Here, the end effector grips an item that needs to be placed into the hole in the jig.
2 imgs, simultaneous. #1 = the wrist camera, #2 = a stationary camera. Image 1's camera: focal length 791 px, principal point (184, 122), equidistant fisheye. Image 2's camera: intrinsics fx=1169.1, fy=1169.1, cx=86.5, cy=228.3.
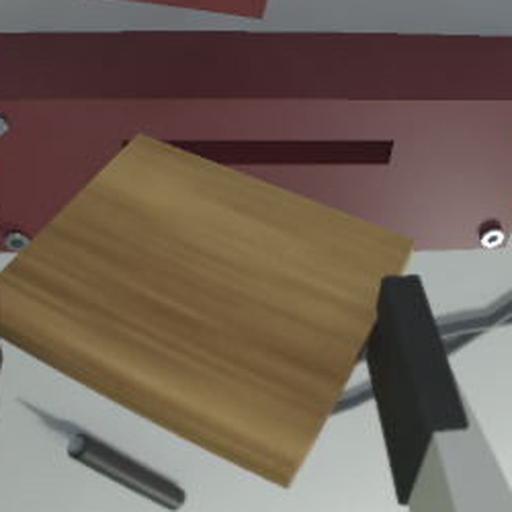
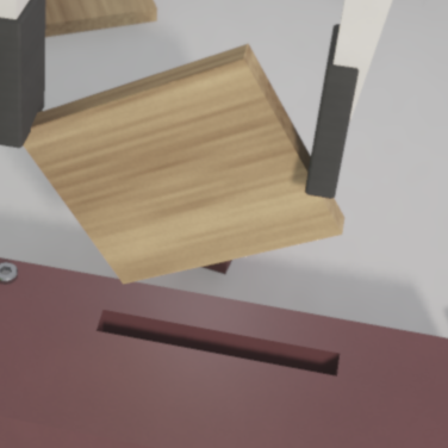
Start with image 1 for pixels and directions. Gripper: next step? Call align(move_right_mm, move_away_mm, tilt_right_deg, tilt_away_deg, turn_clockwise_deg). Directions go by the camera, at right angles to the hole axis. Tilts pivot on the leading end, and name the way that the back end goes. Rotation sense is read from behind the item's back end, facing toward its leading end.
align(-1.1, 8.8, 30, 6, 0)
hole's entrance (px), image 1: (259, 152)
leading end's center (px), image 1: (269, 194)
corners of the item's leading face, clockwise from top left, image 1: (139, 132), (416, 239), (409, 260), (140, 154)
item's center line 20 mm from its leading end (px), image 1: (214, 267)
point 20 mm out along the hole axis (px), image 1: (266, 224)
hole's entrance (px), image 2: (216, 342)
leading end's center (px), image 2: (229, 252)
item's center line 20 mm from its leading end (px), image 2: (188, 189)
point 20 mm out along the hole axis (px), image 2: (223, 285)
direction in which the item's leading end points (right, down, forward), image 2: [0.50, 0.69, 0.52]
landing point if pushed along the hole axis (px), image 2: (222, 313)
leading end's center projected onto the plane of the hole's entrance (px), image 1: (260, 119)
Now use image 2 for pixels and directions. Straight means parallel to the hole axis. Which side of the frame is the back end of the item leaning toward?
Left
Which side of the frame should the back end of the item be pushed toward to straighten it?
Right
